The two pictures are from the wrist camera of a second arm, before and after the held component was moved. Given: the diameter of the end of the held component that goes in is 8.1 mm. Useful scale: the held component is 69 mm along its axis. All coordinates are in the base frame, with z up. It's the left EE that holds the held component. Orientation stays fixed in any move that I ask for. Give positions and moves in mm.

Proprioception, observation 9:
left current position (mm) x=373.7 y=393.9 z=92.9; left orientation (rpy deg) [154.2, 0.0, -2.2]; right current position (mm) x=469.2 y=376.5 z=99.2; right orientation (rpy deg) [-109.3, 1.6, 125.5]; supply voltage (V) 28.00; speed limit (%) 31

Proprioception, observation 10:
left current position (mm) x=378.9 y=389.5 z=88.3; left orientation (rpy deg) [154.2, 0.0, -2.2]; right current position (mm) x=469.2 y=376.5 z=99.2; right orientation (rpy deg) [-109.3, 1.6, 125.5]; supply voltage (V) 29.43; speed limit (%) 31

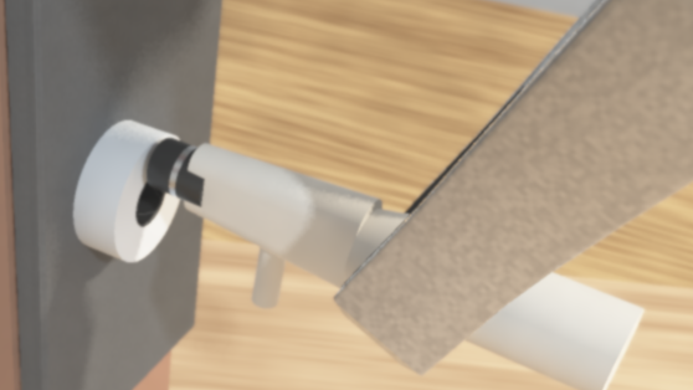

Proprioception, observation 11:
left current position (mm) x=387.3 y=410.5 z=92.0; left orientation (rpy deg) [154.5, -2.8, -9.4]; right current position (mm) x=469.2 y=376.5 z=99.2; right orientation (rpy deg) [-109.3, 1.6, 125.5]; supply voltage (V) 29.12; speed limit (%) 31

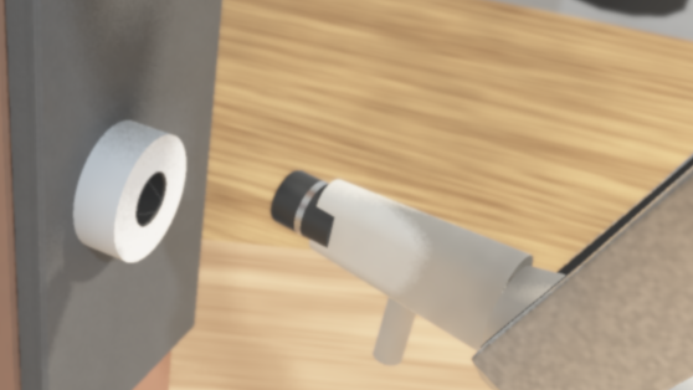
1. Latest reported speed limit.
31%

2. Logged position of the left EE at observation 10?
x=378.9 y=389.5 z=88.3
